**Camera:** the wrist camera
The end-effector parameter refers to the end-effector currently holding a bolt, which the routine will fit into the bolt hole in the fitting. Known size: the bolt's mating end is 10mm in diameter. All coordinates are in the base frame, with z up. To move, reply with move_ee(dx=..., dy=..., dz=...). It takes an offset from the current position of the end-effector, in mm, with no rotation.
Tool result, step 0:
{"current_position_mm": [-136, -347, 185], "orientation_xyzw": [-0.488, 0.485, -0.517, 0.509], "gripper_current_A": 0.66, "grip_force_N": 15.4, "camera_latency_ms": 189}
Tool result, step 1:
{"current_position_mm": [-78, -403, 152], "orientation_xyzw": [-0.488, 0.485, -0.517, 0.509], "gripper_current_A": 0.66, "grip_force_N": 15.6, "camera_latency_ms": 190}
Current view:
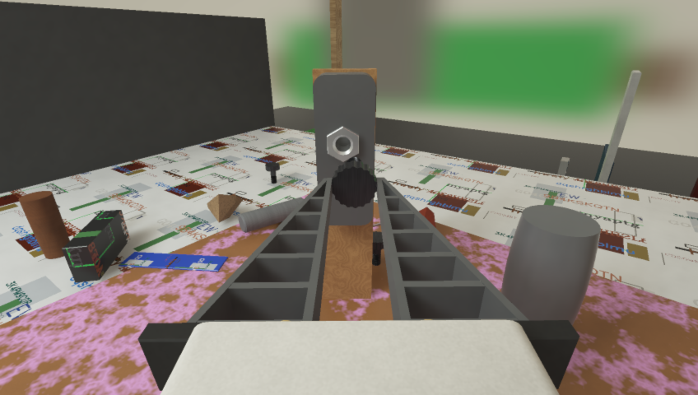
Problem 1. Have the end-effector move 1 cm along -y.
move_ee(dx=0, dy=-10, dz=0)
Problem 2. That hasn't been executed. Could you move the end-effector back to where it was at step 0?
move_ee(dx=-58, dy=56, dz=33)
